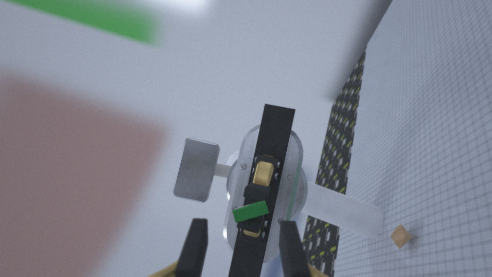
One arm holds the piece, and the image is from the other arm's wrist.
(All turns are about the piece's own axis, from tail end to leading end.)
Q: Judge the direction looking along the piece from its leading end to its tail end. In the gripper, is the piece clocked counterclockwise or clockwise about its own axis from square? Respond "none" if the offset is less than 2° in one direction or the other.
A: counterclockwise
